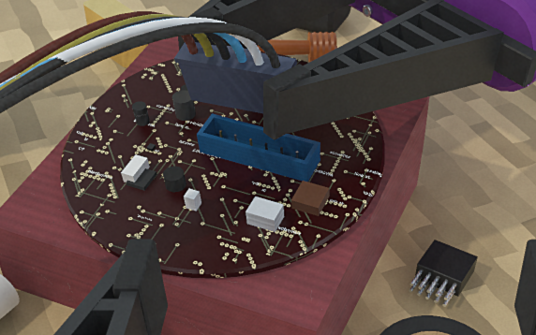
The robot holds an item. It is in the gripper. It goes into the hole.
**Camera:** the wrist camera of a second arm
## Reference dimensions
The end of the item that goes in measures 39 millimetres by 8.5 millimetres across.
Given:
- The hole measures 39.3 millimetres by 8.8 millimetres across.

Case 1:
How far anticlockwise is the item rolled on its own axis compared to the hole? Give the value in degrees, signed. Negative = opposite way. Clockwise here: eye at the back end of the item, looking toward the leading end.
+1

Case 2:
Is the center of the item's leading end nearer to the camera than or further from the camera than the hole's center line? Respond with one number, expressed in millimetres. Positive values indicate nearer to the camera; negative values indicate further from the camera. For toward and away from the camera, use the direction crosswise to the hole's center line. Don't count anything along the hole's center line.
-8

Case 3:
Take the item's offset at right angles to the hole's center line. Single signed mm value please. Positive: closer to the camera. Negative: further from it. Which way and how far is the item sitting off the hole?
-8

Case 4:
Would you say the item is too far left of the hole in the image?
Yes

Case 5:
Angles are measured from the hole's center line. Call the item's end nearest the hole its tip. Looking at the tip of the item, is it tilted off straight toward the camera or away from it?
Away

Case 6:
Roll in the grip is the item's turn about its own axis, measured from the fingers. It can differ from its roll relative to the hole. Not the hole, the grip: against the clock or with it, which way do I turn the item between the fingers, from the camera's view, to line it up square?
with

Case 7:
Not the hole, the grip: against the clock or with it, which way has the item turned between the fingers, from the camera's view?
against

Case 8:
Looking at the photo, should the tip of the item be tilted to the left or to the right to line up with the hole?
To the left.

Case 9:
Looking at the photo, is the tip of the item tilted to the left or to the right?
To the right.

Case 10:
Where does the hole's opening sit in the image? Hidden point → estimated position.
[258, 138]

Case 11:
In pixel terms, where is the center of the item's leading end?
[246, 101]

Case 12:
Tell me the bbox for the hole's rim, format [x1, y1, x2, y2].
[202, 117, 313, 160]

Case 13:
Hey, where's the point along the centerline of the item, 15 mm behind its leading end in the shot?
[237, 68]

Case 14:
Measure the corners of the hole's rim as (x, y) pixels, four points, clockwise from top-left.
[213, 117], [313, 144], [304, 160], [202, 132]

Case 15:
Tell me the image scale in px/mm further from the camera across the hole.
1.9

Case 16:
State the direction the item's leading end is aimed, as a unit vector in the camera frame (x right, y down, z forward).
[0.10, 0.57, 0.81]

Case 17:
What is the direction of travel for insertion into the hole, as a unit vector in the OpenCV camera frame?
[-0.01, 0.64, 0.77]

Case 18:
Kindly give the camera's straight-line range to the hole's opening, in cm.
27.3 cm

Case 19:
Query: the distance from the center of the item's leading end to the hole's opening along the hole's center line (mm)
11 mm

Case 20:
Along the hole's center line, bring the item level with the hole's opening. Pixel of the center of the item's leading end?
[248, 124]

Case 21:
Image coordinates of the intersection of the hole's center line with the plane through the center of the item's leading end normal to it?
[255, 115]
